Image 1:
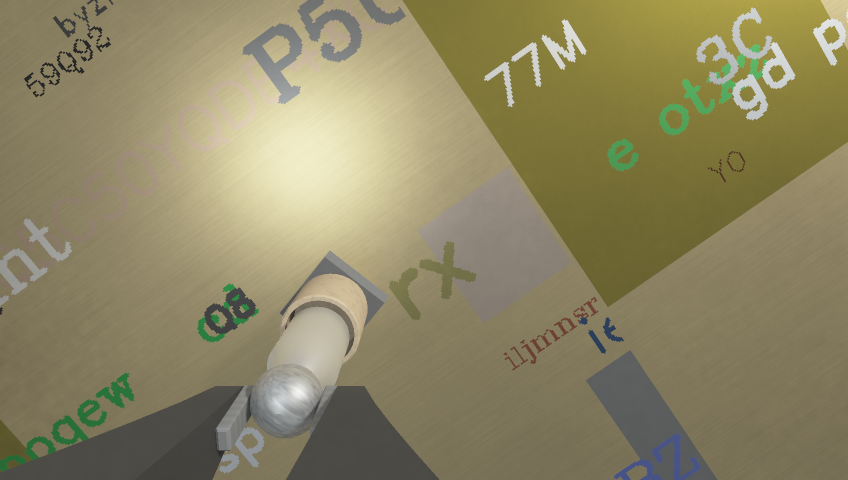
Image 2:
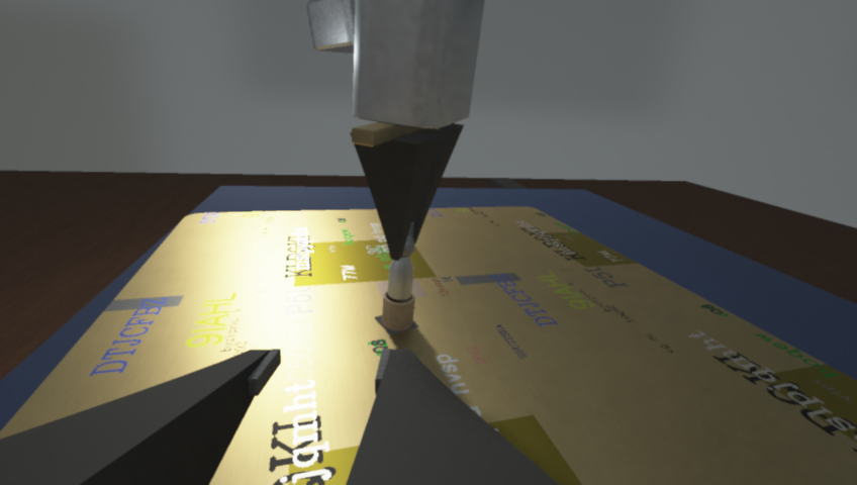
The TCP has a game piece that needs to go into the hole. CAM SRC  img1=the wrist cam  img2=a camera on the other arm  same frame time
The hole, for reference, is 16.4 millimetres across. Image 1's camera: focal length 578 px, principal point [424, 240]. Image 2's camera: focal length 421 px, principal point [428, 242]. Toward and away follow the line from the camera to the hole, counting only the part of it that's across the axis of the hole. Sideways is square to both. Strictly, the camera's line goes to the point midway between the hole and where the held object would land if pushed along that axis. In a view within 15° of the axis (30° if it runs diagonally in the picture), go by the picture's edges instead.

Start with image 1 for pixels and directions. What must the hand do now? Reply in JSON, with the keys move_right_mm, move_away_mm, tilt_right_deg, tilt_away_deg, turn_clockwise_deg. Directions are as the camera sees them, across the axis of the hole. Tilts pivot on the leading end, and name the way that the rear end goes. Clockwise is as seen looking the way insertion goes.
{"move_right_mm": 0.0, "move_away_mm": 0.0, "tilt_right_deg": 0, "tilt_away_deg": 0, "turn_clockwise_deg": 0}
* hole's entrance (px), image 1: [319, 333]
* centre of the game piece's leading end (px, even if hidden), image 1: [318, 335]
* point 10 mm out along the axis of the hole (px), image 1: [311, 350]
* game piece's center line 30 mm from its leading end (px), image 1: [289, 396]
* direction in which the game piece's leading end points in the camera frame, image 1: [0.00, -0.21, 0.98]
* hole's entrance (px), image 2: [399, 295]
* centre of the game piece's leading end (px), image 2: [399, 294]
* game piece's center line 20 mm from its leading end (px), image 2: [402, 264]
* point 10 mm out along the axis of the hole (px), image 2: [400, 281]
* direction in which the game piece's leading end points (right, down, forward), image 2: [-0.10, 0.91, 0.41]
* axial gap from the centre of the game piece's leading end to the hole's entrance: 0.001 m
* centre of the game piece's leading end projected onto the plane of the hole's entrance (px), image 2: [399, 295]
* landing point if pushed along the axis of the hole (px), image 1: [319, 333]
